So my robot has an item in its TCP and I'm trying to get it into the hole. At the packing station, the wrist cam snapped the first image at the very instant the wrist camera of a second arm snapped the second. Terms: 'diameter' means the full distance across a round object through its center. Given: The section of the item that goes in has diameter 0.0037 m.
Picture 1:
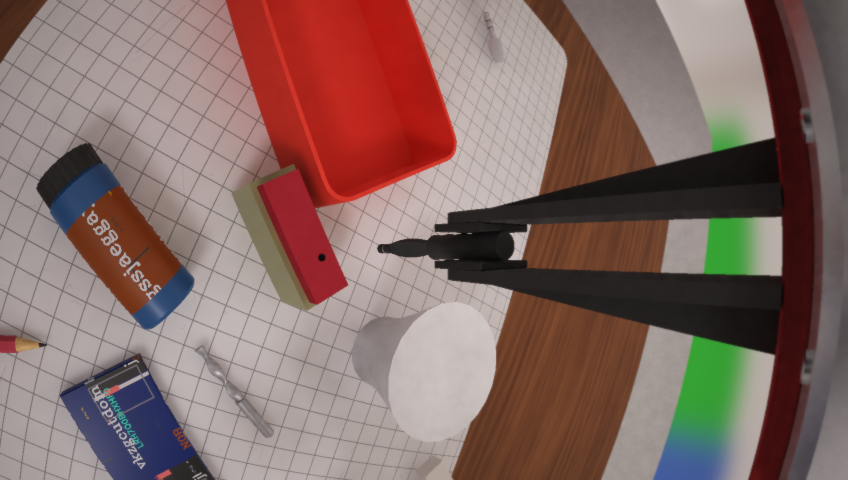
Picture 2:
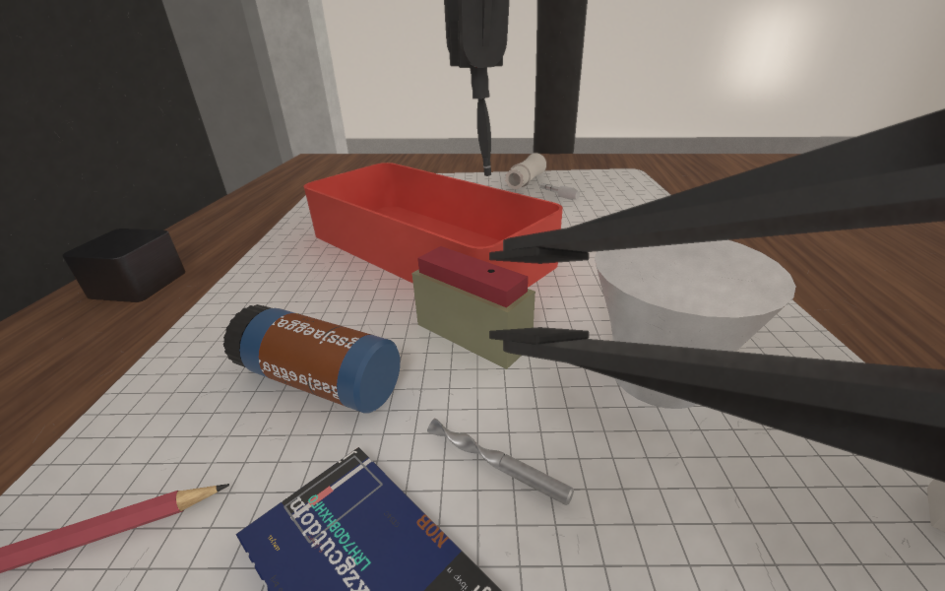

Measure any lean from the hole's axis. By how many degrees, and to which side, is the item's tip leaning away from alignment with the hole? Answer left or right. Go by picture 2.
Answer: 4 degrees, right
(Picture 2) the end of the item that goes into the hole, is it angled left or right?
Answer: right
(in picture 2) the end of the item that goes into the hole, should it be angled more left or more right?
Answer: left
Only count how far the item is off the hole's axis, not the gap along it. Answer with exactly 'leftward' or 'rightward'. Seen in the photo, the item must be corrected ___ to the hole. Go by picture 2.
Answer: rightward
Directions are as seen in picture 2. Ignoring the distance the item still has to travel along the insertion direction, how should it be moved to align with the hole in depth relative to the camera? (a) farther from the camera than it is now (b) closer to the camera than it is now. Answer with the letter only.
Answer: b
